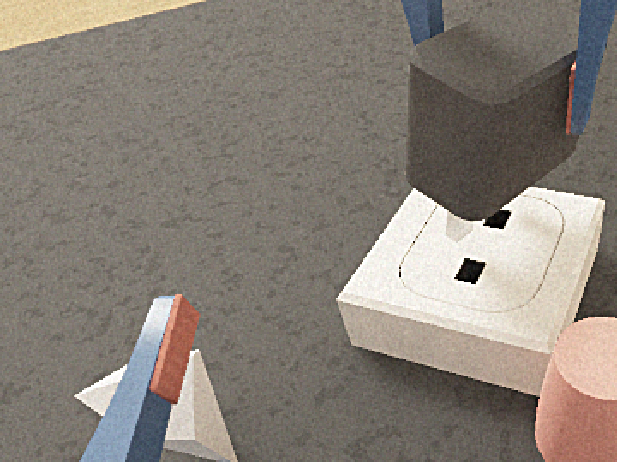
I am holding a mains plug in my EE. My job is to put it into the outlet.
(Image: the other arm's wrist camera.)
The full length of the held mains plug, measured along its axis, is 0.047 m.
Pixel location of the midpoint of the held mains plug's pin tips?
(485, 214)

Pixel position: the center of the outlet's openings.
(484, 243)

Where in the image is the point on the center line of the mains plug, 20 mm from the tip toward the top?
(496, 151)

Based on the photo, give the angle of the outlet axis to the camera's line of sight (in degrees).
48

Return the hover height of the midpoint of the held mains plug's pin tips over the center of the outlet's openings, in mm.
6

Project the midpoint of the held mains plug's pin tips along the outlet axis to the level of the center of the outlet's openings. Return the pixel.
(486, 230)

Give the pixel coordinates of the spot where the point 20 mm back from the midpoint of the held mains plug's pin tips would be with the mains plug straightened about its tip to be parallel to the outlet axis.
(482, 148)

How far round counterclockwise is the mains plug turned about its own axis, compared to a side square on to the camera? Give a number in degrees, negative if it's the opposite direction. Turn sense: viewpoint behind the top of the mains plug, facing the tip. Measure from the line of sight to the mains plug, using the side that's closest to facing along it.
-32

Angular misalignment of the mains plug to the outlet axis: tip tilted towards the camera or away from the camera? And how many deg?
3° away

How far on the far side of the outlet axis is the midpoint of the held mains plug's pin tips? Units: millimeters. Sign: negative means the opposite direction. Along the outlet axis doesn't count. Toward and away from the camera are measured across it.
5

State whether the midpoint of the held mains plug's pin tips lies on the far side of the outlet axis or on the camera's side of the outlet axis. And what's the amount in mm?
5 mm to the far side

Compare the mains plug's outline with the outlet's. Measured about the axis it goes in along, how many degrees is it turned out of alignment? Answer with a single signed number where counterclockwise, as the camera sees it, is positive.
-19 degrees

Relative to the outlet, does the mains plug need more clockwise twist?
No.

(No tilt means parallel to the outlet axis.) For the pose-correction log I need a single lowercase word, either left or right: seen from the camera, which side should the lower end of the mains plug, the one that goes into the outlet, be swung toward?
right

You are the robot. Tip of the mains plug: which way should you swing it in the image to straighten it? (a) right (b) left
a

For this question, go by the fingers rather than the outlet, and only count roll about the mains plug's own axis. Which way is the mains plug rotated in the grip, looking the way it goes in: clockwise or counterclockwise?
clockwise
